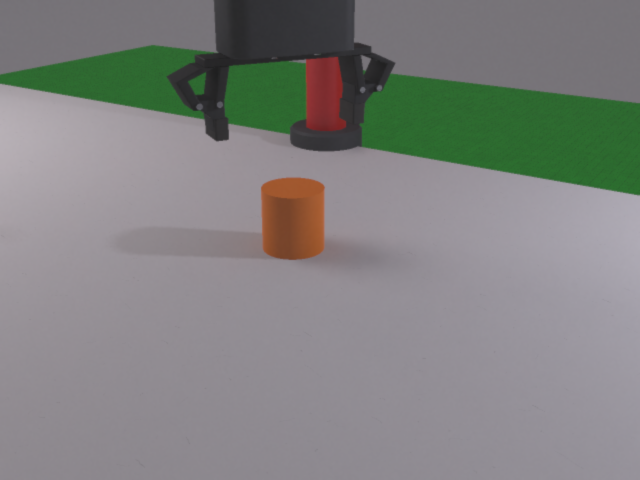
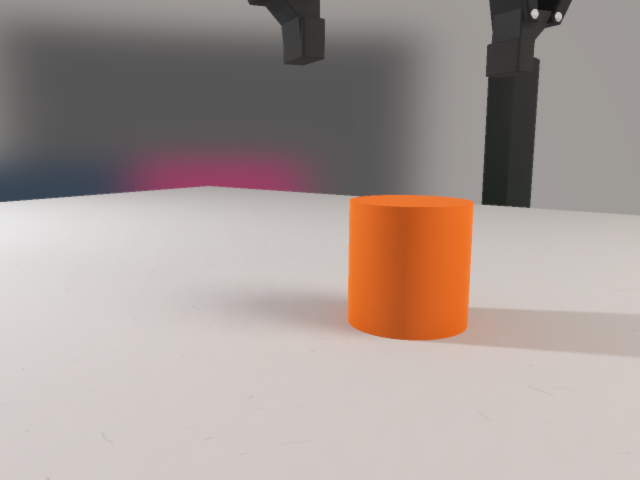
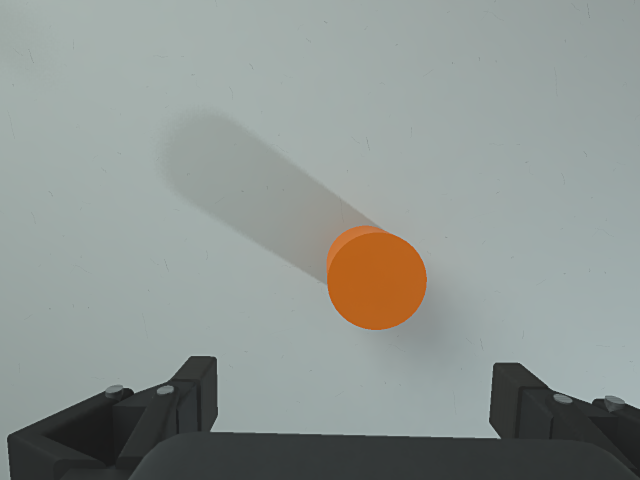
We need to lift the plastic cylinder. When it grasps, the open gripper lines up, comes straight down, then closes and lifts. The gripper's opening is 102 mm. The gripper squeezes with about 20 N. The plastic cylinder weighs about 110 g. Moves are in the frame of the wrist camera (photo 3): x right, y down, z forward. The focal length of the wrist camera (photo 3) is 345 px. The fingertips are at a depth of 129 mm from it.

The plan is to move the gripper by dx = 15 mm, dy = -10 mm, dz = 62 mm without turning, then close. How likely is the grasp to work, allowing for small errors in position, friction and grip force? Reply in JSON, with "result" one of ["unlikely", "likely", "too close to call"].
{"result": "too close to call"}
